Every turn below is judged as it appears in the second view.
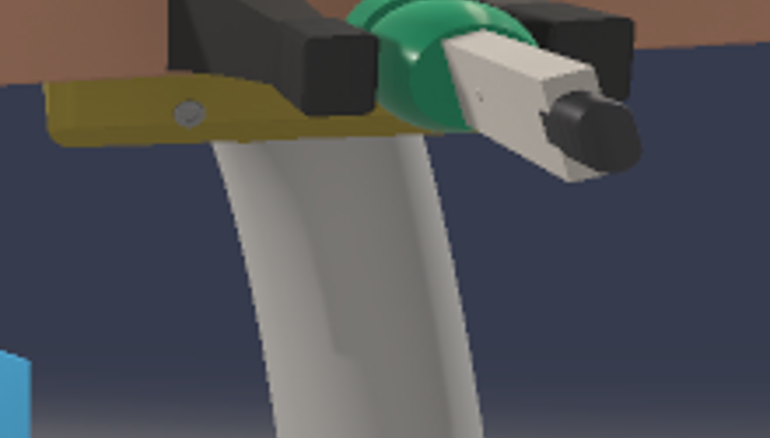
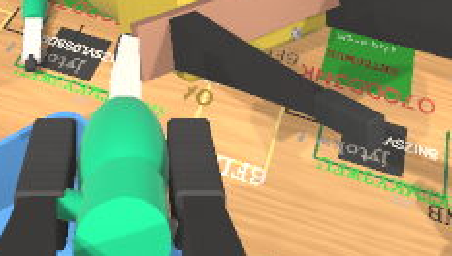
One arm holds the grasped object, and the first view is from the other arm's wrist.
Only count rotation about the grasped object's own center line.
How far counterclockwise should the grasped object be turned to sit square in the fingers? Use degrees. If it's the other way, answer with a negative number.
15.2
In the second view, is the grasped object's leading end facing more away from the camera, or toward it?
away
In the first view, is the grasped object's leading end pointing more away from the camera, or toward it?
toward
